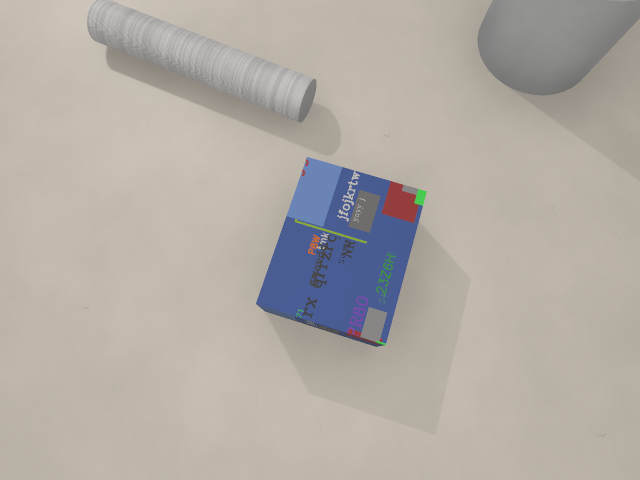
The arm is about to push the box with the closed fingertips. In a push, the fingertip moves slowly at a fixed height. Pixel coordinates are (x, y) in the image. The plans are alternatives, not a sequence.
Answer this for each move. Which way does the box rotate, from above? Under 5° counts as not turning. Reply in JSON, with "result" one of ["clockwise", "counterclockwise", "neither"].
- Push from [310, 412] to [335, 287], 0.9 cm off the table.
{"result": "neither"}
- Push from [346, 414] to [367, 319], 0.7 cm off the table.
{"result": "counterclockwise"}
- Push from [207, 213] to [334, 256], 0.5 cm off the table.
{"result": "neither"}
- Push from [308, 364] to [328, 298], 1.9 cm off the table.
{"result": "neither"}
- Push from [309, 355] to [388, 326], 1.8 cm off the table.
{"result": "counterclockwise"}
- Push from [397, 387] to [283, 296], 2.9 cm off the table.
{"result": "clockwise"}
